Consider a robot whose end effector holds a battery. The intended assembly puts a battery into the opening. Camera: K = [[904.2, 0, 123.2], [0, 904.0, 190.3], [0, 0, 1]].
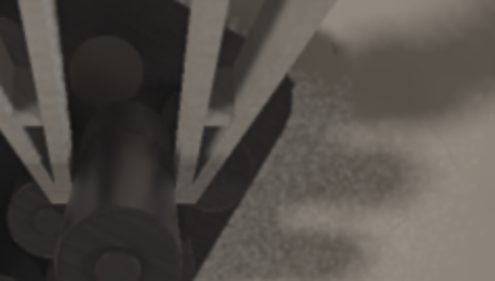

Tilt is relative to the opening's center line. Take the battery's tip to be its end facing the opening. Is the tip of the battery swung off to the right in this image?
Yes.
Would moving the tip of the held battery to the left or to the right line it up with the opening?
Left
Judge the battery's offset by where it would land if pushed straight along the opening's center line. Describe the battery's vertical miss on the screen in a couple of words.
Too far down
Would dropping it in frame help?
No
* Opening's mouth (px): (106, 73)
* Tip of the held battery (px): (126, 142)
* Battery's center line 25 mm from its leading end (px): (123, 193)
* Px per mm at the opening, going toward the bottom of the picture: 5.0
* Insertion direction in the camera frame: [-0.01, -0.33, 0.94]
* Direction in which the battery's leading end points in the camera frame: [0.02, -0.33, 0.94]
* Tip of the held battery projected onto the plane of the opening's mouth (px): (124, 94)
